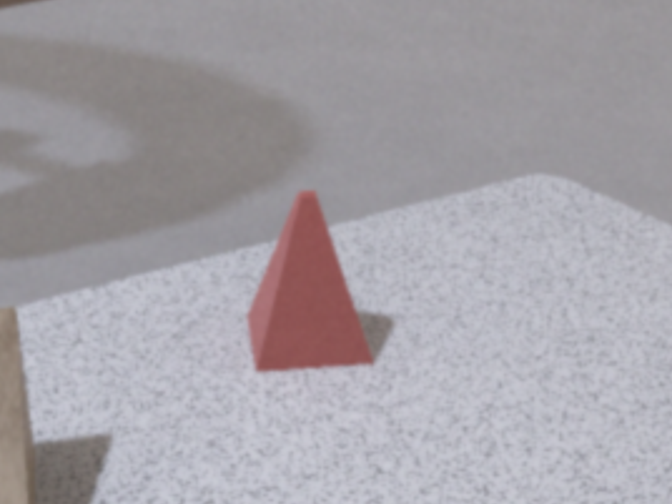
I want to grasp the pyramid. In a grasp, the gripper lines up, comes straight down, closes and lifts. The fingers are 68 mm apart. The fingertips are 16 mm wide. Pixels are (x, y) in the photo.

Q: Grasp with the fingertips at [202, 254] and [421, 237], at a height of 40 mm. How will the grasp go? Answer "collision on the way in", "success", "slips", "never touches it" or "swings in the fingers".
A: success
